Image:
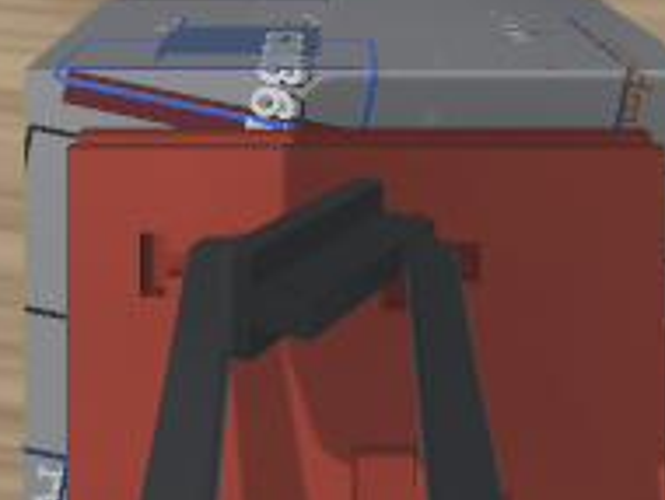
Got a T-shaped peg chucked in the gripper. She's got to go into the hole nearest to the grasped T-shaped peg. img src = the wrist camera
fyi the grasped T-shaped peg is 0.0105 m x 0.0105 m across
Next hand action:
Swing the T-shaped peg's tail end 28 degrees right and 9 degrees to the far side, pivoting on its tip. Move the T-shaped peg 3.0 mm right and 7.8 mm to the far side. Then push it straight in.

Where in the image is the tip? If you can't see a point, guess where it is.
[397, 225]

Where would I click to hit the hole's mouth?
[430, 264]

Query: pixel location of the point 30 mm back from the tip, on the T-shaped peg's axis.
[263, 312]

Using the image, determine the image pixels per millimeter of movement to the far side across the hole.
8.0

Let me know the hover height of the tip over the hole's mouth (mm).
5.8 mm

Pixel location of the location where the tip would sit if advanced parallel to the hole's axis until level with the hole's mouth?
[394, 208]
